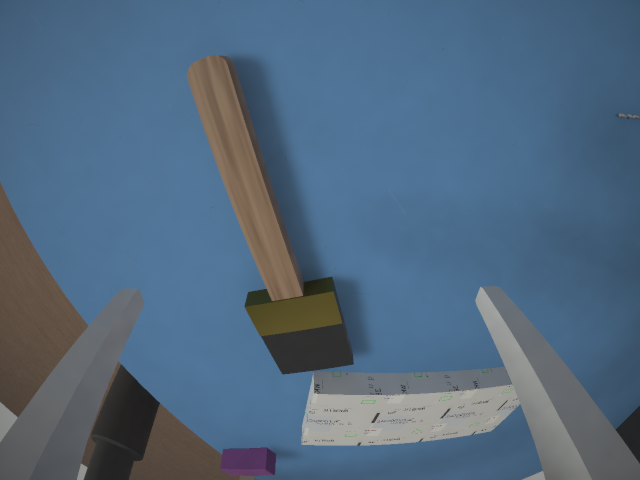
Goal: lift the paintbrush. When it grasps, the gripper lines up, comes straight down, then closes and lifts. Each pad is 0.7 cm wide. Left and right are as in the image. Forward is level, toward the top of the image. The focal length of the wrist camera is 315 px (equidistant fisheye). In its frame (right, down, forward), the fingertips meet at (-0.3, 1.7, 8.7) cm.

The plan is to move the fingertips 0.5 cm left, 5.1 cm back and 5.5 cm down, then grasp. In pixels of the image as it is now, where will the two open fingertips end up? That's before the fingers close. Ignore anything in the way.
(205, 300) and (400, 299)

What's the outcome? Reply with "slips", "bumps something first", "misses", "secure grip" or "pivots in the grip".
misses
